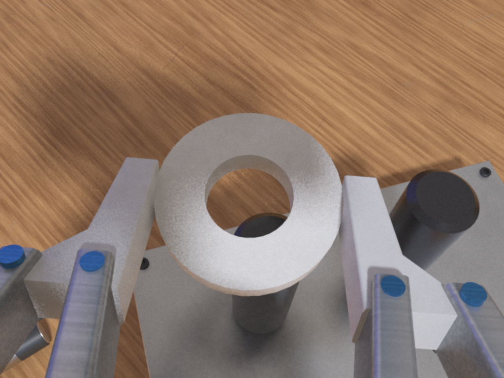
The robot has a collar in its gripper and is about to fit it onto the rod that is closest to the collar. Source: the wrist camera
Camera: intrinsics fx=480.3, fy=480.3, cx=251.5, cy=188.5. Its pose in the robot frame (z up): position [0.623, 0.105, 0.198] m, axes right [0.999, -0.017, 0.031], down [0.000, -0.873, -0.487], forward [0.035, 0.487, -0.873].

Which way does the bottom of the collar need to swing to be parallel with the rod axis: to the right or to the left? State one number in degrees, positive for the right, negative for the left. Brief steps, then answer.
Bottom at (248, 206)
10 mm back along its center line: (249, 192)
If it were straight, that would be at (249, 187)
The difference has a component of 0.7 px to the right
At about 4.2 px/mm, that's 0.7 / 4.2 = 0.2 mm
Its upper end leans asin(0.2 / 10) = 1° that way, so its bottom points to the left
=> 1
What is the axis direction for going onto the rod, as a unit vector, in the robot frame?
[0.00, 0.00, -1.00]
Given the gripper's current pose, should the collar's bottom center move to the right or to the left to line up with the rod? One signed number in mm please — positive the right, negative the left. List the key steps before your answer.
Bottom at (248, 206), rod at (270, 244)
Gap along the axis ≈ 5.0 mm
Pushed straight on, it lands at (247, 215)
Its miss has a component of 25.6 px to the left
Scale that way ≈ 3.82 px/mm
Offset = 25.6 / 3.82 = 6.7 mm
=> 6.7
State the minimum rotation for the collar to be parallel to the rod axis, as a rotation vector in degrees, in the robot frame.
[-7, 0, 0]
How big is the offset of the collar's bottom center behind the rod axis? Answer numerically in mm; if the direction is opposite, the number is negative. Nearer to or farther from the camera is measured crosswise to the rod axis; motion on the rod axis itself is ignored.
7.6
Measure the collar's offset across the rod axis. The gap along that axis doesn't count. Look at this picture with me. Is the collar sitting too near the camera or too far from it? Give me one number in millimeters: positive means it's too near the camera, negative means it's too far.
-7.6 mm
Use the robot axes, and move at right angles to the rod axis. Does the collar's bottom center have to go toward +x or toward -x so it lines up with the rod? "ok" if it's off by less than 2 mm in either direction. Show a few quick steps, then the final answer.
Move to the right ≈ 6.7 mm, along [0.99, -0.12, 0.00]
Move away from the viewer ≈ -7.6 mm, along [0.12, 0.99, 0.00]
x: 6.7 × 0.99 + -7.6 × 0.12 = 5.7 mm
=> +x
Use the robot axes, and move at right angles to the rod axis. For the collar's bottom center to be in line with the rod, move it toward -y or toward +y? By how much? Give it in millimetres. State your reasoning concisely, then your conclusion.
Move to the right ≈ 6.7 mm, along [0.99, -0.12, 0.00]
Move away from the viewer ≈ -7.6 mm, along [0.12, 0.99, 0.00]
y: 6.7 × -0.12 + -7.6 × 0.99 = -8.3 mm
=> 8.3 mm -y
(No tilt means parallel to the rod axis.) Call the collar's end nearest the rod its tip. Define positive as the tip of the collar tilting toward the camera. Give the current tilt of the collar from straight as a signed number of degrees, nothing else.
-7
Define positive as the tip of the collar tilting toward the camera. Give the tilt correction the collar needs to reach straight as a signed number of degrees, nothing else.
7
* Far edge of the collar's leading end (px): (257, 129)
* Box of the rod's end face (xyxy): [239, 216, 302, 274]
